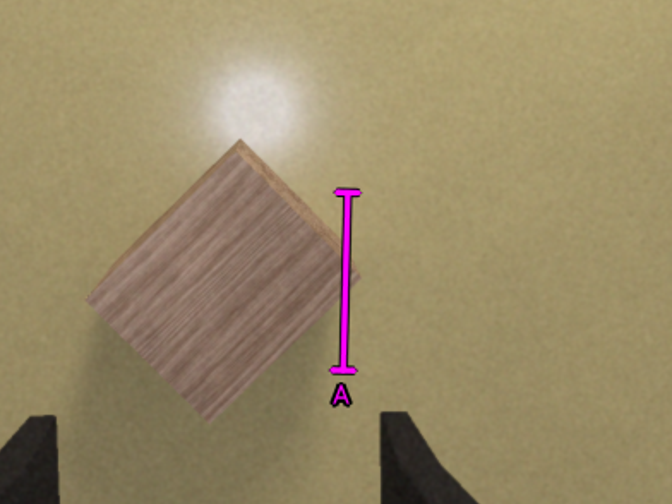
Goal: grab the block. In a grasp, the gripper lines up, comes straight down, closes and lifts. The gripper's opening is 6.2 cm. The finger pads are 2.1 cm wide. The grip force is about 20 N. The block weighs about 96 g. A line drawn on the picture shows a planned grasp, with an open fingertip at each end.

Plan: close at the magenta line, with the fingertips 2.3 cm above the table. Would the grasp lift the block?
No.
